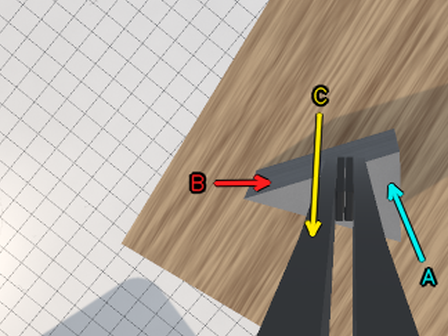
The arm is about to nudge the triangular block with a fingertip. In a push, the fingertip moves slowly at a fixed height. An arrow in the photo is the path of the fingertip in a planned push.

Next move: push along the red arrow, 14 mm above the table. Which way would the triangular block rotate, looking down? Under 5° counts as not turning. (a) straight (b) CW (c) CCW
a
